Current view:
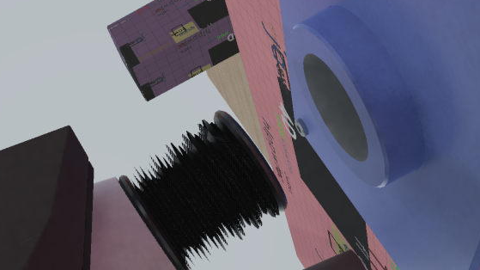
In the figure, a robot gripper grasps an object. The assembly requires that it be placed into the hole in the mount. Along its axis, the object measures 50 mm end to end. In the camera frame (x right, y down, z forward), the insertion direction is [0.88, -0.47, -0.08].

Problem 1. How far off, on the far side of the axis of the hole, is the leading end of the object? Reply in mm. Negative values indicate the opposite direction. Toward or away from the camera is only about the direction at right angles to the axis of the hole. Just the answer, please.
-12
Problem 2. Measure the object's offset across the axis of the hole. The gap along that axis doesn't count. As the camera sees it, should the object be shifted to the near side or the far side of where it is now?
the far side
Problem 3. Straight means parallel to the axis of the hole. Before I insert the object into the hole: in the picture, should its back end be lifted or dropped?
Lifted
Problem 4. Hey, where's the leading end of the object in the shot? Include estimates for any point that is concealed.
(253, 158)
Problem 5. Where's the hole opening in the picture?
(334, 108)
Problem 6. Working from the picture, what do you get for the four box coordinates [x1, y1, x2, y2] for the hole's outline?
[303, 53, 367, 161]
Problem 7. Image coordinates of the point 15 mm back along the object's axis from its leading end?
(161, 219)
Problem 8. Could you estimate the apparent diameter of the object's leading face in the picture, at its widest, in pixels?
114
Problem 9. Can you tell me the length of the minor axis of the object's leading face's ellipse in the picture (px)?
17
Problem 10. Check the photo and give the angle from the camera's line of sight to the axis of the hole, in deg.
75
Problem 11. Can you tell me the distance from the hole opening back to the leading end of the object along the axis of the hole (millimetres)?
16
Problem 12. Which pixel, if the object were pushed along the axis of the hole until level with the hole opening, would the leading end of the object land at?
(359, 102)
